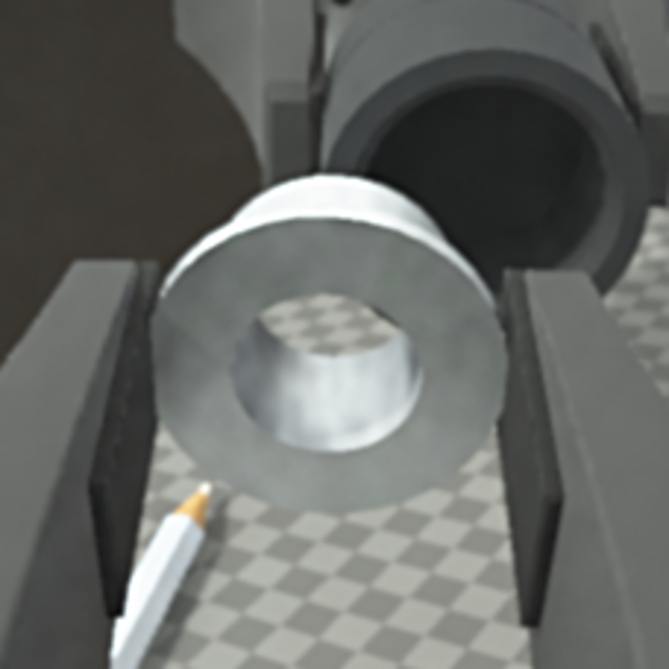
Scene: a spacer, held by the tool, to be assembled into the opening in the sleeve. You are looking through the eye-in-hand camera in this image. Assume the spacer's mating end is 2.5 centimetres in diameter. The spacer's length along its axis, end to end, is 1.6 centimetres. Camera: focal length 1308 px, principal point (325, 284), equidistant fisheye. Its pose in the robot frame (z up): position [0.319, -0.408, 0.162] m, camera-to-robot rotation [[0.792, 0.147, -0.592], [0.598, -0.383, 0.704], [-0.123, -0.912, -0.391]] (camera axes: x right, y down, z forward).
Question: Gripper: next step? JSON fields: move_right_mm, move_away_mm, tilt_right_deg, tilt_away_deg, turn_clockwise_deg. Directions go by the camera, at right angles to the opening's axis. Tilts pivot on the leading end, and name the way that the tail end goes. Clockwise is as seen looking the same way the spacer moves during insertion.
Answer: {"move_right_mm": 17.5, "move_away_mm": 2.7, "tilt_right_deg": 2, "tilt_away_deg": -1, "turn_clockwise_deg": 0}

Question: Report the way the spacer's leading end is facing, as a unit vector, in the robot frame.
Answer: [-0.54, 0.83, 0.13]

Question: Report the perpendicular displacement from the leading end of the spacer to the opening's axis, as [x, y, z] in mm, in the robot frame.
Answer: [14.0, 10.4, -2.8]

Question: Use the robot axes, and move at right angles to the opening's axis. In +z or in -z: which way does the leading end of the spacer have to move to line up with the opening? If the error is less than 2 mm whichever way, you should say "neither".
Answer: -z

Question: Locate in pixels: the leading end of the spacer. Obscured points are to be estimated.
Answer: (334, 286)

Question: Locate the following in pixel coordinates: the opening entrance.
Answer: (487, 206)

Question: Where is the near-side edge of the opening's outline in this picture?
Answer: (478, 90)

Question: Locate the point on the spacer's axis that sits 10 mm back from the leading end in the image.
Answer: (328, 340)

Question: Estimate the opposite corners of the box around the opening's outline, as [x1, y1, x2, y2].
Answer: [362, 90, 610, 312]

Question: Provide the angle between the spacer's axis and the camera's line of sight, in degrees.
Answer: 31

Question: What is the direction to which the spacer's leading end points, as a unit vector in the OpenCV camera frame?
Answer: [0.06, -0.52, 0.85]

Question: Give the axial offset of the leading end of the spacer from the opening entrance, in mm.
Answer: 19.9

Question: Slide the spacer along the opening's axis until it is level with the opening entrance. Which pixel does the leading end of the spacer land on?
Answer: (335, 200)

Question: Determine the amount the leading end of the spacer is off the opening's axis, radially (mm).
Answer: 17.7
